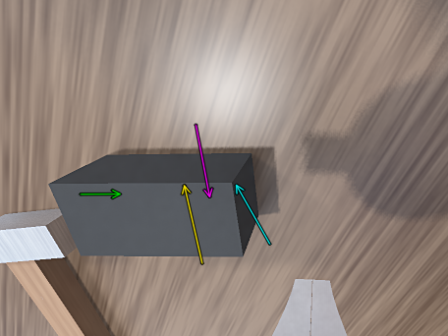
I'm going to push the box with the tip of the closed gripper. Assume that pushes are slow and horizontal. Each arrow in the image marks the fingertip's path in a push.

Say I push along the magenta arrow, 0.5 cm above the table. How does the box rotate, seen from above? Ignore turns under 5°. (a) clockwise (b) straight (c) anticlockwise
a
